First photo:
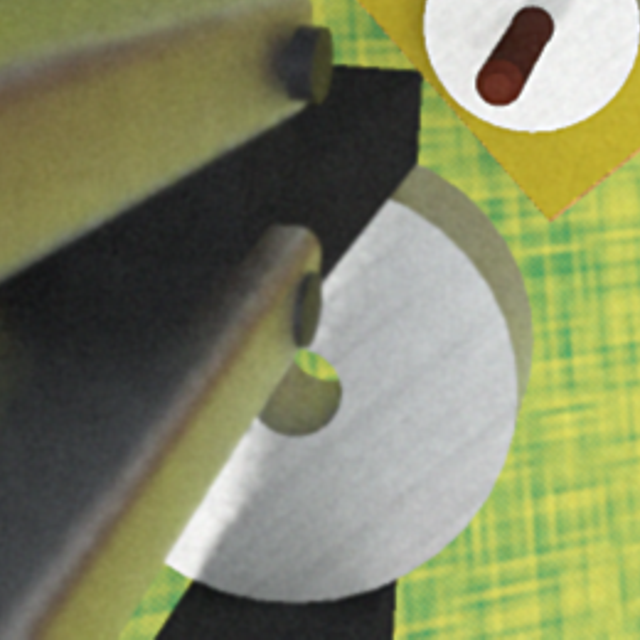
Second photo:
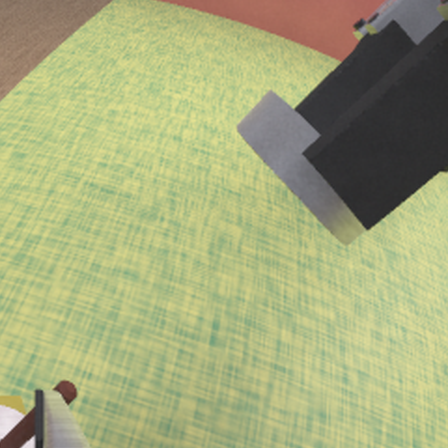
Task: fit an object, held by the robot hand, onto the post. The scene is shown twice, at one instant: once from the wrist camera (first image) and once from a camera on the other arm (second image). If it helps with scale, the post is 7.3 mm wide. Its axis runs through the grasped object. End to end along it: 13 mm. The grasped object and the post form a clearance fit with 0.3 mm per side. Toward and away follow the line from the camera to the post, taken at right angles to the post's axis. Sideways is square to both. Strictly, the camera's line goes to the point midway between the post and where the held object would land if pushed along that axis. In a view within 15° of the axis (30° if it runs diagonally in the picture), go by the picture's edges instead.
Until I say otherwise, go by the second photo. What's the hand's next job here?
Tilt the object's back end 2° away from the camera, pivoting on its leading end. Move the object 2.2 mm up in the image and 3.5 mm towards the camera. Then guide it straight on.
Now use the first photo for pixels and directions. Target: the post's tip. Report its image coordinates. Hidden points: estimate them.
x=497, y=86
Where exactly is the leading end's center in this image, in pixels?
x=331, y=339
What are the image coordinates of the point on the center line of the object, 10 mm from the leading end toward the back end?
x=303, y=380
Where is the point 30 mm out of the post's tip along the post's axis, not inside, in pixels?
x=465, y=140
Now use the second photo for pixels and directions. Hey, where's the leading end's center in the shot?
x=294, y=183
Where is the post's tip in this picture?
x=71, y=386
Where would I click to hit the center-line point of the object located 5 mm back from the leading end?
x=308, y=170
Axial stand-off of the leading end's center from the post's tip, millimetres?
89.4 mm
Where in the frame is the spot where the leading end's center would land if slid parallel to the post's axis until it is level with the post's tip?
x=80, y=387
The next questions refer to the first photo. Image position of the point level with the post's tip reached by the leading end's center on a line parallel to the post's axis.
x=476, y=103
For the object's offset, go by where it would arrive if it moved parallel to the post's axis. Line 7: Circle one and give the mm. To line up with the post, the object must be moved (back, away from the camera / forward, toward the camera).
Forward, toward the camera, 3.9 mm
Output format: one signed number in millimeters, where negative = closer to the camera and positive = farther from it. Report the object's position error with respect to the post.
3.9
